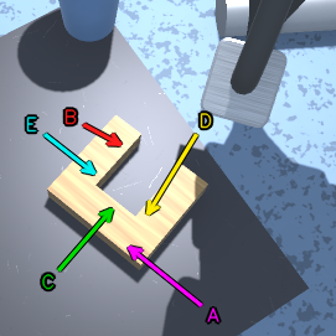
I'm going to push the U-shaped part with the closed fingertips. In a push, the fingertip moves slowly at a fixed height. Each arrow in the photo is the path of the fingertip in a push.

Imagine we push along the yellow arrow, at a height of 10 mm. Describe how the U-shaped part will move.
It slides, and turns clockwise by about 30° (seen from above).

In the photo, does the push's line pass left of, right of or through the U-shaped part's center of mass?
Right of it

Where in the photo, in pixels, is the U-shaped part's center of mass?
(122, 195)

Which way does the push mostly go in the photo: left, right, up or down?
down
